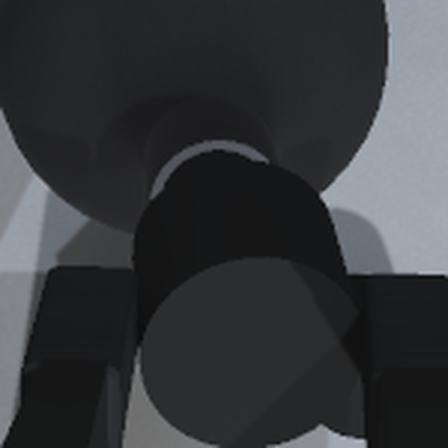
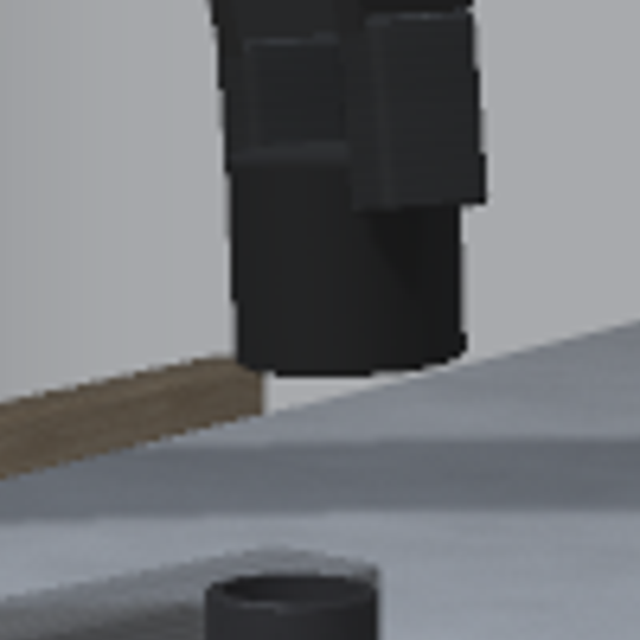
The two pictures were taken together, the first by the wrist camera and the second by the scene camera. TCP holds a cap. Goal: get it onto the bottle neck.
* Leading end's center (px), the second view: x=350, y=357
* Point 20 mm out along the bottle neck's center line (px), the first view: x=231, y=290
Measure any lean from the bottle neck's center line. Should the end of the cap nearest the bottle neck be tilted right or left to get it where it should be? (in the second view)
left
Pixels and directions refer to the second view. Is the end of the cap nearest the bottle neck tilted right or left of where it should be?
right
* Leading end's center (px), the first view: x=234, y=247
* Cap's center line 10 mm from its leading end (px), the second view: x=345, y=246
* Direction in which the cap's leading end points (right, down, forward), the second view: [0.05, 0.97, 0.22]
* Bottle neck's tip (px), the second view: x=292, y=589
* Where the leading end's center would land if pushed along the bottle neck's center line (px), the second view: x=347, y=585
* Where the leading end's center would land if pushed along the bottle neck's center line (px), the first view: x=218, y=159
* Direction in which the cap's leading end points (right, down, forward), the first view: [-0.12, -0.35, 0.93]
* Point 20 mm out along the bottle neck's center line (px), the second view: x=294, y=368
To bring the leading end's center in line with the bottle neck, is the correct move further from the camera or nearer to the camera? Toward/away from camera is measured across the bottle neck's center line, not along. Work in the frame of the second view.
Nearer
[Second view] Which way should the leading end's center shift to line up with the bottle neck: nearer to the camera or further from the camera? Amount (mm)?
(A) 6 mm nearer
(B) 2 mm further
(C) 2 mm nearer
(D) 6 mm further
C
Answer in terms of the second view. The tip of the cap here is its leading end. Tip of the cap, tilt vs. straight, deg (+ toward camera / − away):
-2°
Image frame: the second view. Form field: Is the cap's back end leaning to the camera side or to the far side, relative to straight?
The back end leans 2° to the camera side.
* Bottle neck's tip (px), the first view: x=217, y=201
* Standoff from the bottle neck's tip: 21 mm
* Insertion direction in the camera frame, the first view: [-0.11, -0.29, 0.95]
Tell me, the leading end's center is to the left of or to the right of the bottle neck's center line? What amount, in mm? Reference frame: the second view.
Right, 5 mm
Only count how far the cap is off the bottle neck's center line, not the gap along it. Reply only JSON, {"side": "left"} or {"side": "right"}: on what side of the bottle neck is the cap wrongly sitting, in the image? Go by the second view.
{"side": "right"}
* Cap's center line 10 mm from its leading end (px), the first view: x=244, y=304
